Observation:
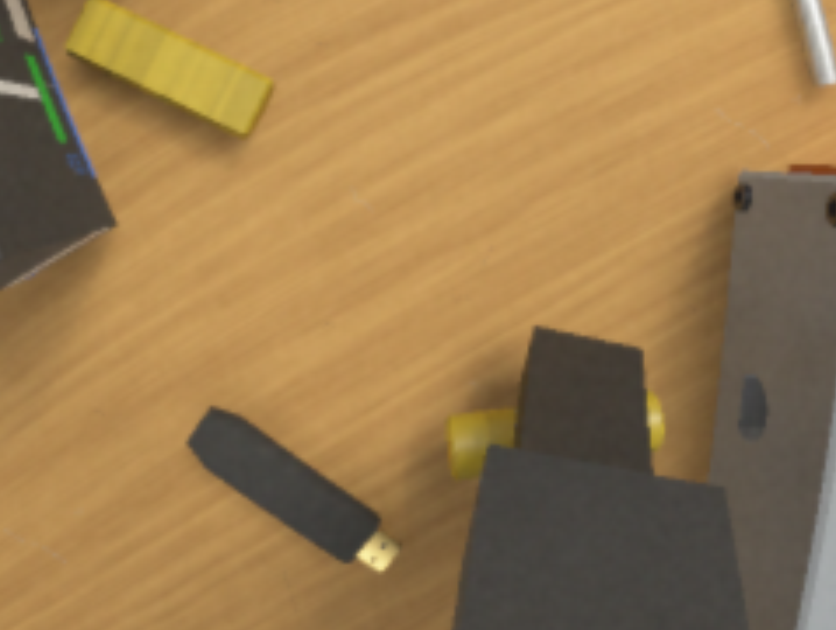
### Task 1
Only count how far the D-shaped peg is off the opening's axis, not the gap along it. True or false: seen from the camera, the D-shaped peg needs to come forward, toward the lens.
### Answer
True

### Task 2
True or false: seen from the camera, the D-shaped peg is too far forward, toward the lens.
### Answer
False

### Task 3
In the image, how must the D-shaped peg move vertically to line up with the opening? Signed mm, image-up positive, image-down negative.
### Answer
+1.6 mm

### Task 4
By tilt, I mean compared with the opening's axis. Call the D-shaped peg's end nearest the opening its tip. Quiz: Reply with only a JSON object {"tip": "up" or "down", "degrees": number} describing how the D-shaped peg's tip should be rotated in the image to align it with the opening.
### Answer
{"tip": "down", "degrees": 6}

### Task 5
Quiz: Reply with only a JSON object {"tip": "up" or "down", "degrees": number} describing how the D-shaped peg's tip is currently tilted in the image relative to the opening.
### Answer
{"tip": "up", "degrees": 6}

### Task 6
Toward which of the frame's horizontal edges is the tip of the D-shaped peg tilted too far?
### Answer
Toward the top edge

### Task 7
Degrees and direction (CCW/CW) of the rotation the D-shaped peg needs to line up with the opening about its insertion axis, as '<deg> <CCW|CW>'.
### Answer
23 CCW

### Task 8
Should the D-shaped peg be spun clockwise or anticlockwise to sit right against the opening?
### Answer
anticlockwise

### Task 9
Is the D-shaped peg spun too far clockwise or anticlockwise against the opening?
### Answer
clockwise
